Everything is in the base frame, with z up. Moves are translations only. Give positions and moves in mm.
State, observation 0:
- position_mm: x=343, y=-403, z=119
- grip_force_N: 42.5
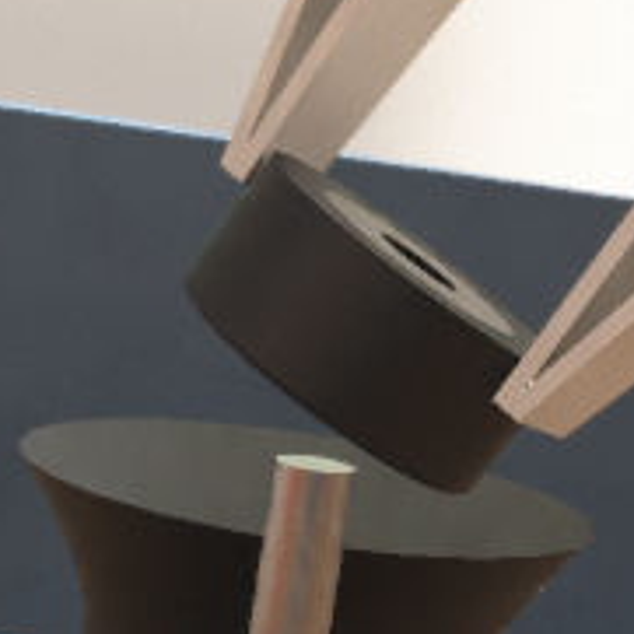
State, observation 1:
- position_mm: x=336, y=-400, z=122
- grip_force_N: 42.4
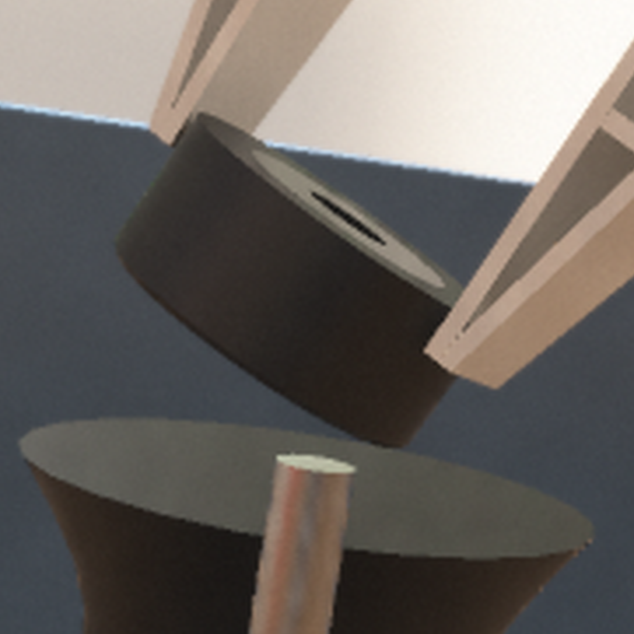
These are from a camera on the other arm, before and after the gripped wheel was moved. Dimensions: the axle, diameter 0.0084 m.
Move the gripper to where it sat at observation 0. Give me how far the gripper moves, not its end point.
x=7, y=-3, z=-3
